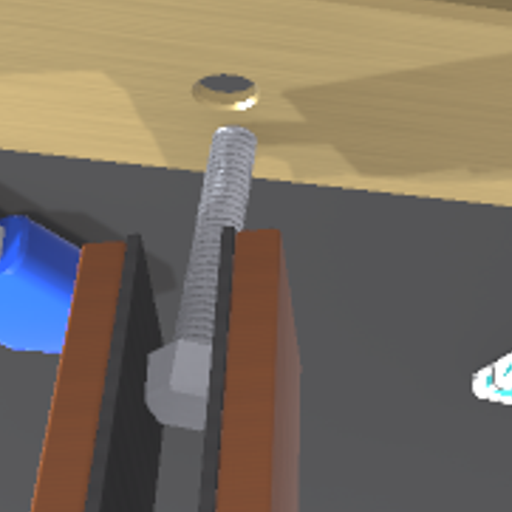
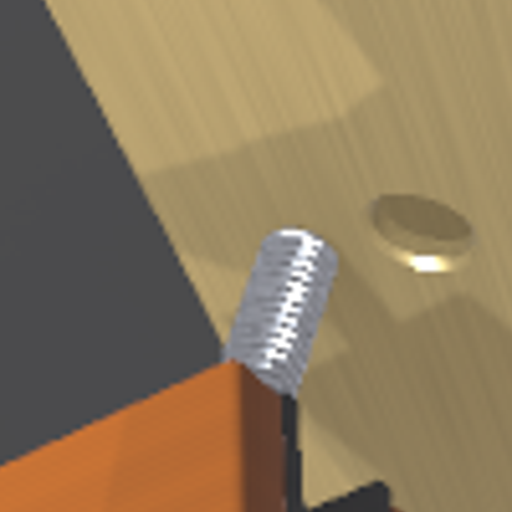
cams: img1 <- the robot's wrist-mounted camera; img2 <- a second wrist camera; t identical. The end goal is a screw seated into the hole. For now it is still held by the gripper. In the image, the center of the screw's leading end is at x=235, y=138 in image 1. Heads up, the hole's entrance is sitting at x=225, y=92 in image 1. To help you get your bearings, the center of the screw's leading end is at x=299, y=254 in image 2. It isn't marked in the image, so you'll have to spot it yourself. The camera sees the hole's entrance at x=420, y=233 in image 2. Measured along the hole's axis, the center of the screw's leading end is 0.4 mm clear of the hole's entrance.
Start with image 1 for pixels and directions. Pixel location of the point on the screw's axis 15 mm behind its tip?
x=208, y=289
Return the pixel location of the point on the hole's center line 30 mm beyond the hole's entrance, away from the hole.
x=203, y=450
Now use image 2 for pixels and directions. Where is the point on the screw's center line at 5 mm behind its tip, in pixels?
x=274, y=331
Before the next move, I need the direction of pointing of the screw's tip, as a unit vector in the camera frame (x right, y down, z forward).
[0.26, -0.79, 0.55]
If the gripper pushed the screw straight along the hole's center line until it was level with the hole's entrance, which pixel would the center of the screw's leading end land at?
x=302, y=247
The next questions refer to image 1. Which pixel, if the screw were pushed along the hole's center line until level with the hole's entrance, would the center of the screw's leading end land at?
x=235, y=134
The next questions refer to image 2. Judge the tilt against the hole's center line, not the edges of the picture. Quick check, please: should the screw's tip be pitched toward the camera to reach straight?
Yes
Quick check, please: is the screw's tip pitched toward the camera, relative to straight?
No
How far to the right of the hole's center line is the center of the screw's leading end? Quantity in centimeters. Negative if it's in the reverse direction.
-0.50
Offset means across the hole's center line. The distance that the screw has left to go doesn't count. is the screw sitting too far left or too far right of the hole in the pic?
too far left
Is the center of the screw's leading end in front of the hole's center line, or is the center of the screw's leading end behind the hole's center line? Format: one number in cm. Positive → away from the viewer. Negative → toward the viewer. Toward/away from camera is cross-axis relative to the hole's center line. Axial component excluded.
+0.47
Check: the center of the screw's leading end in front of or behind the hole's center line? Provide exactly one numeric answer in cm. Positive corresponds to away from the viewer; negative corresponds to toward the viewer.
+0.47
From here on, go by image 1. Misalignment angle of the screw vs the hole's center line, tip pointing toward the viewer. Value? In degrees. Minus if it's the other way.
-6.1
